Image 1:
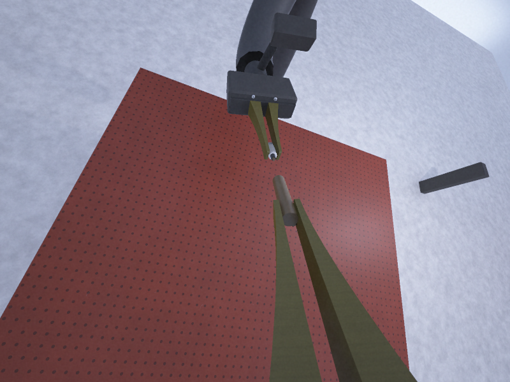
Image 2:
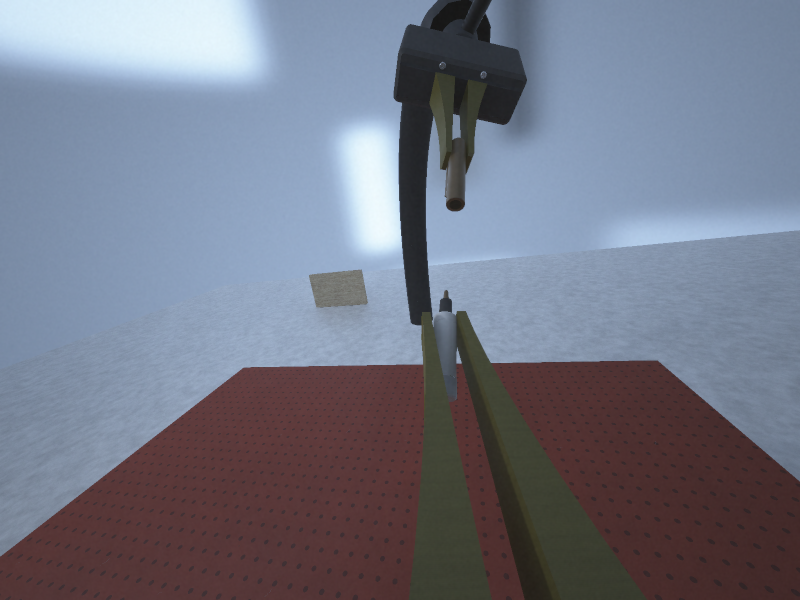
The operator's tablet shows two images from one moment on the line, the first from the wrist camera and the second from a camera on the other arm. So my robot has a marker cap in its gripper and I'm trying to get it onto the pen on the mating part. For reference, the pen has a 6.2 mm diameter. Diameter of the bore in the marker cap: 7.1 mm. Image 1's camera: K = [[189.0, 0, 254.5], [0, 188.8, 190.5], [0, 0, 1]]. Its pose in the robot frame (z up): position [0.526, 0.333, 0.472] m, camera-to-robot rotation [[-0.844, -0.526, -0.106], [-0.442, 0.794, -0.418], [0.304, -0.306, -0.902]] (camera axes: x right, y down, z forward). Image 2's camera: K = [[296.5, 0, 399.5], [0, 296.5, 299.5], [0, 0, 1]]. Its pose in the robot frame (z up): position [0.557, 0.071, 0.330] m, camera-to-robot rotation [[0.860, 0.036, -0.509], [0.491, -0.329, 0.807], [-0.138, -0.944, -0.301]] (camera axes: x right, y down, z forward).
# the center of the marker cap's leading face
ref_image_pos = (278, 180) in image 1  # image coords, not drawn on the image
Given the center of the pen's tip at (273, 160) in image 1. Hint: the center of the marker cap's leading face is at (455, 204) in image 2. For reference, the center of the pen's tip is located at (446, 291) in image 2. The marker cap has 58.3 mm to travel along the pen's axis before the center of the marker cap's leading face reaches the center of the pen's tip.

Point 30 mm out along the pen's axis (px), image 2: (447, 246)
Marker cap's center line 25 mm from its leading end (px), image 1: (282, 194)
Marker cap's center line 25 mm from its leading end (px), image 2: (456, 176)
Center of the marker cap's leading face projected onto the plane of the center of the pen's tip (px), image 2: (454, 285)
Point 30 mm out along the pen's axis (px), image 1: (277, 171)
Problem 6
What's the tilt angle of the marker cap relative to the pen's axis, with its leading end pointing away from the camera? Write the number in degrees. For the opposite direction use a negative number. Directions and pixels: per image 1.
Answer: 3
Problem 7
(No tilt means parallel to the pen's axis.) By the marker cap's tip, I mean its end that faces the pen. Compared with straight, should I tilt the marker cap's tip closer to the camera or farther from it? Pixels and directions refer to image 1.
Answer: Closer to the camera.
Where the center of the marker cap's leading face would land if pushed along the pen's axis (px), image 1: (272, 156)
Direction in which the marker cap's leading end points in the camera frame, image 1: [-0.02, -0.49, 0.87]
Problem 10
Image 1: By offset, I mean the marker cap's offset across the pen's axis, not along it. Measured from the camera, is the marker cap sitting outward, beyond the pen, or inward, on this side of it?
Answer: Inward
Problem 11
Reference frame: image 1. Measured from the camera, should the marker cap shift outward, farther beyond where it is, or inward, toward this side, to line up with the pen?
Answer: Outward
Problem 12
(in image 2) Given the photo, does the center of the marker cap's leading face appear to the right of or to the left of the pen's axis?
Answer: Right
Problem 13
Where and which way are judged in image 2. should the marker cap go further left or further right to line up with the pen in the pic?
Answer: further left
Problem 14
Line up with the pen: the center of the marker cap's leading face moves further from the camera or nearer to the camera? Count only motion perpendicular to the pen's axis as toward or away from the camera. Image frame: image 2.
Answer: Further
